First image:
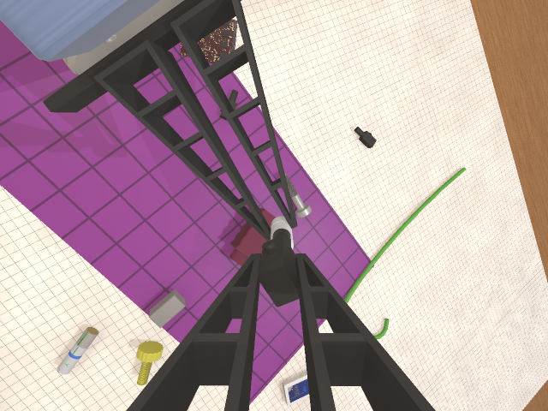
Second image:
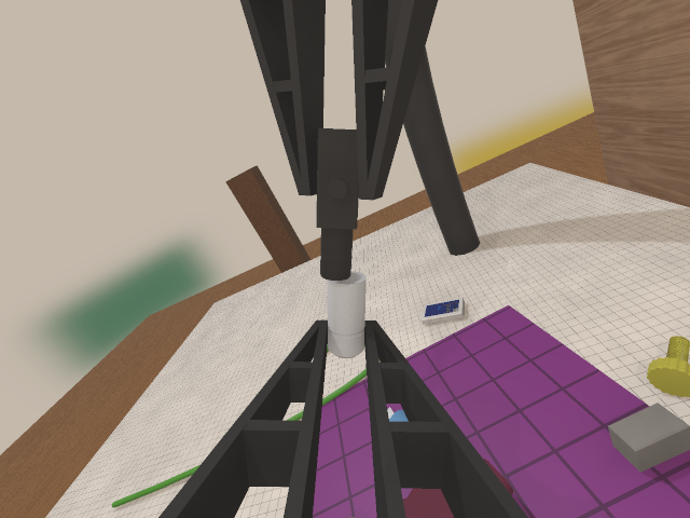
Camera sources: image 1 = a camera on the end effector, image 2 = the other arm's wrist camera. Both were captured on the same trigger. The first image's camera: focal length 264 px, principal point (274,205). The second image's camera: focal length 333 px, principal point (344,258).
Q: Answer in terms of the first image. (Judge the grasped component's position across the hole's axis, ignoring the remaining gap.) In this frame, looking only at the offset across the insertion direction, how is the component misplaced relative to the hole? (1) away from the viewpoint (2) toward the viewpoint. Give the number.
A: 2

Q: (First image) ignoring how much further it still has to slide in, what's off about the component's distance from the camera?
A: it's too close

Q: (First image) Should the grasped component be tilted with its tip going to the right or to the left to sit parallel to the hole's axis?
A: Left

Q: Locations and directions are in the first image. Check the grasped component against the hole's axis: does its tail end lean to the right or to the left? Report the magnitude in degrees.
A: Left, 2 deg
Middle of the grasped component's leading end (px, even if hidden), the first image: (281,236)
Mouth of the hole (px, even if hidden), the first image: (281,245)
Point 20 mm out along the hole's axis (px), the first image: (282,268)
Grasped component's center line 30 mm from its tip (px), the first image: (280,272)
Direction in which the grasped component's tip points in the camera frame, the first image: [0.05, -0.36, 0.93]
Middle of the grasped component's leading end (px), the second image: (335,275)
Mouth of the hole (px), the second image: (346,277)
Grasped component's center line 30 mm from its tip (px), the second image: (339,167)
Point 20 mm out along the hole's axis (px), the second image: (347,212)
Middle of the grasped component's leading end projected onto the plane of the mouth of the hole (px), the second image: (335,284)
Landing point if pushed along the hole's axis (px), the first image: (281,233)

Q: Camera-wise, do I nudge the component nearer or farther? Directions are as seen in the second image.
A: farther
